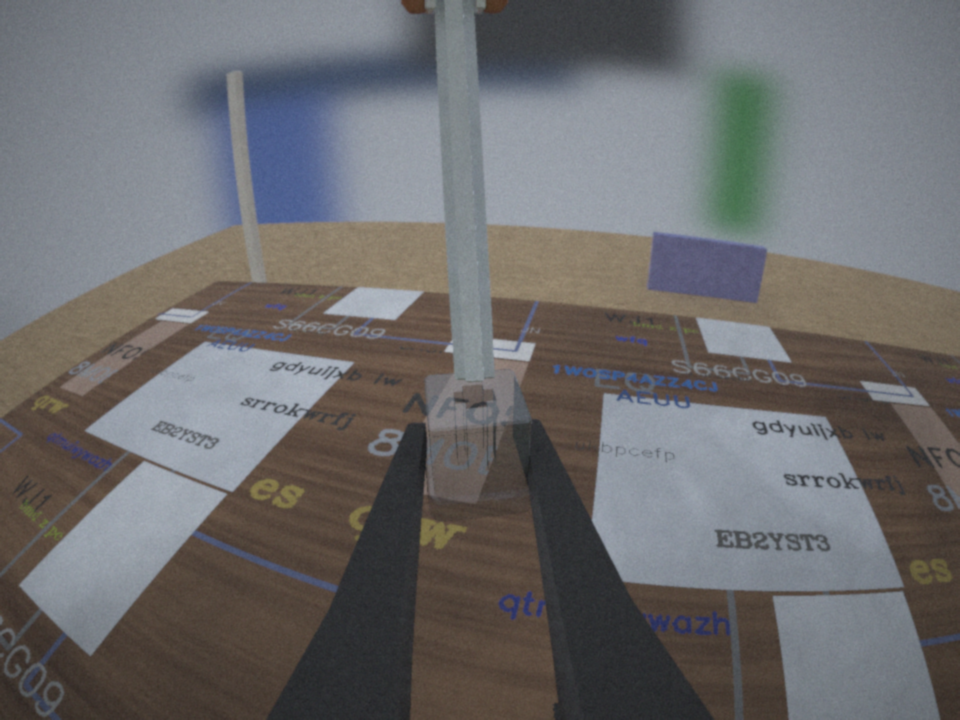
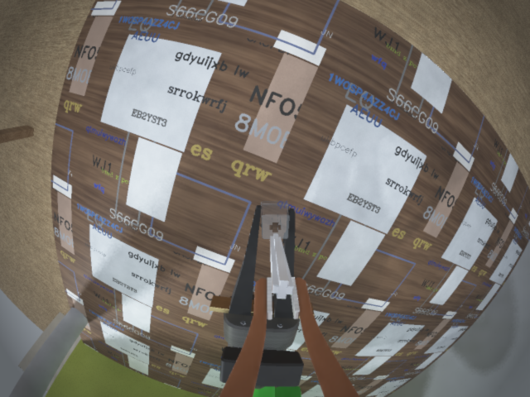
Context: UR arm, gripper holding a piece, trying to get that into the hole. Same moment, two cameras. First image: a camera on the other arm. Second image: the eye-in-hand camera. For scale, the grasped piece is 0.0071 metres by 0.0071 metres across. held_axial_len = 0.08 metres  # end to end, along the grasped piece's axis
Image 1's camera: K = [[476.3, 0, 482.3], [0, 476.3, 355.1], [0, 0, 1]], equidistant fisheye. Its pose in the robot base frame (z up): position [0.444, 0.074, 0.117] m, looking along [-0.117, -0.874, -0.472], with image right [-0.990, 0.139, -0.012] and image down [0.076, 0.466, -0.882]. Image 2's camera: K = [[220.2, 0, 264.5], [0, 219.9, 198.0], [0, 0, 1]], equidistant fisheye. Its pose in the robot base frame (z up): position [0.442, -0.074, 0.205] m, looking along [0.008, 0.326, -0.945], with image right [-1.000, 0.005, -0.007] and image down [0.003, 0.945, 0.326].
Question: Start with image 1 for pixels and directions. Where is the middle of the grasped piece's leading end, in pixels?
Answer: (475, 377)
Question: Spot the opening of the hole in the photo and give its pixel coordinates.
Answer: (474, 396)
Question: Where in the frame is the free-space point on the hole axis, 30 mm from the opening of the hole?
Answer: (471, 247)
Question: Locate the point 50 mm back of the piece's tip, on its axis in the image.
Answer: (459, 100)
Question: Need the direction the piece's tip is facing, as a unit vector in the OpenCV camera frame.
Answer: [0.06, 0.98, 0.20]
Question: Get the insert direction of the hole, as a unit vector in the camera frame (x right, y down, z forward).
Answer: [0.01, 0.87, 0.49]
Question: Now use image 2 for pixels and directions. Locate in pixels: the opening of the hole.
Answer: (275, 227)
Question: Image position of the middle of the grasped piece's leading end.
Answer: (275, 238)
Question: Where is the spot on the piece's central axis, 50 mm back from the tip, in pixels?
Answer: (278, 262)
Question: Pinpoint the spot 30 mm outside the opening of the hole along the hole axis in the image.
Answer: (277, 251)
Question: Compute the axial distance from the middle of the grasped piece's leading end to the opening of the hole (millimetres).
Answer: 7.3 mm
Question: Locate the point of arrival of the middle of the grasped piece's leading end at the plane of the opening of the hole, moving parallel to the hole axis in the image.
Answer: (274, 233)
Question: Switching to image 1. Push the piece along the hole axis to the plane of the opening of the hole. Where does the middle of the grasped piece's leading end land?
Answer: (475, 410)
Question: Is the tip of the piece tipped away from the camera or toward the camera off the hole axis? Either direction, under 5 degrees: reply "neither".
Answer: toward
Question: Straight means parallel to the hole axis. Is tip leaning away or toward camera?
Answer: toward
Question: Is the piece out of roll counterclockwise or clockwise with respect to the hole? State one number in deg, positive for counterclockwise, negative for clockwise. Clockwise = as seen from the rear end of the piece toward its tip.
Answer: -7.7
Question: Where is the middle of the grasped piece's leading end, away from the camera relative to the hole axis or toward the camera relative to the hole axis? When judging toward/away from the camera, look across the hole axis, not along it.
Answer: toward
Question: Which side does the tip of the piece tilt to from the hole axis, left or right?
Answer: right
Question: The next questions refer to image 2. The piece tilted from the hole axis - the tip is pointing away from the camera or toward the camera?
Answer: away
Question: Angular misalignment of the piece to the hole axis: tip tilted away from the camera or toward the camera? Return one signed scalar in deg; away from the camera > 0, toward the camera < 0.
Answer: 17.7
